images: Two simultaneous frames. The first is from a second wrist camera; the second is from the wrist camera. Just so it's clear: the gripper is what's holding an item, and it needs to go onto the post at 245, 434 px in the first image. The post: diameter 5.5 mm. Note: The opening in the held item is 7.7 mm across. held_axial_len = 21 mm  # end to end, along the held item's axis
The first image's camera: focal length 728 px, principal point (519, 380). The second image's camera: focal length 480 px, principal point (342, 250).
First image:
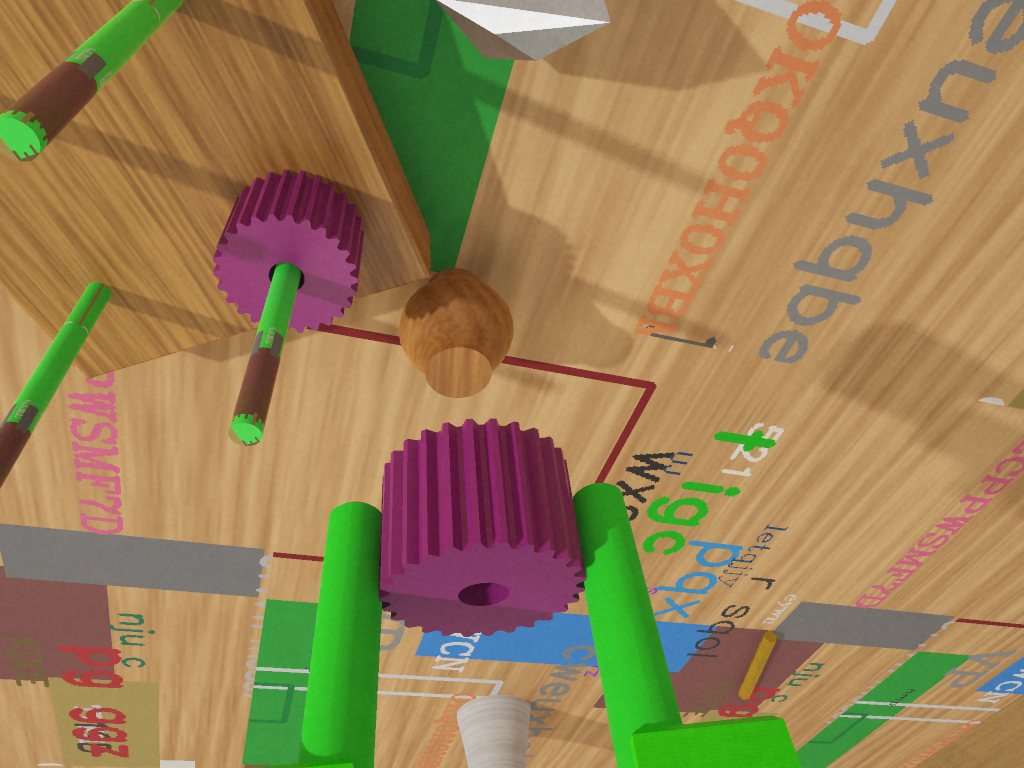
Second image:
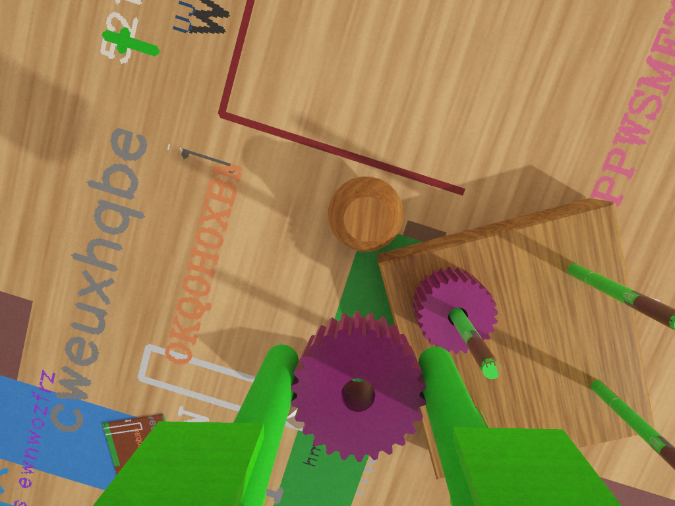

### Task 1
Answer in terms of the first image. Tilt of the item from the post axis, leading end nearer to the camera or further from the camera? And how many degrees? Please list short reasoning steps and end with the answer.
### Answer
Leading end at (475, 475)
20 mm back along its center line: (483, 586)
If it were straight, that would be at (482, 577)
The difference has a component of 10.2 px further from the camera
At about 4.04 px/mm, that's 10.2 / 4.04 = 2.5 mm
Its tail end leans asin(2.5 / 20) = 7° that way, so its leading end points nearer to the camera
So: 7° nearer
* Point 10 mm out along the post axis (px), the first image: (233, 479)
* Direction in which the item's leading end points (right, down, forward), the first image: [-0.10, -0.75, 0.66]
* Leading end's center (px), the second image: (358, 367)
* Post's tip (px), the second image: (492, 370)
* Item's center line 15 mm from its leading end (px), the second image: (358, 386)
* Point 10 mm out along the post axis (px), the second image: (502, 385)
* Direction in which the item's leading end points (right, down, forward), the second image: [0.04, -0.05, 1.00]
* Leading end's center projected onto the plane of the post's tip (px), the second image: (358, 354)
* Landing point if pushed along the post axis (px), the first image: (473, 435)

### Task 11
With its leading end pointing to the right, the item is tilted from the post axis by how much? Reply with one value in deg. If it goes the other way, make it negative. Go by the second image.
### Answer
-2

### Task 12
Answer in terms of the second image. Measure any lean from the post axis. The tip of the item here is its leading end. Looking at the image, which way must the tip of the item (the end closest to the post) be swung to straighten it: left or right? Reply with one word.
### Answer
right

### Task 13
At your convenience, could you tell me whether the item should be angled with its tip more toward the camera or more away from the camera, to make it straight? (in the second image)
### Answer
Toward

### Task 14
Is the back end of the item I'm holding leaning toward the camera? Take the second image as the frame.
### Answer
Yes.
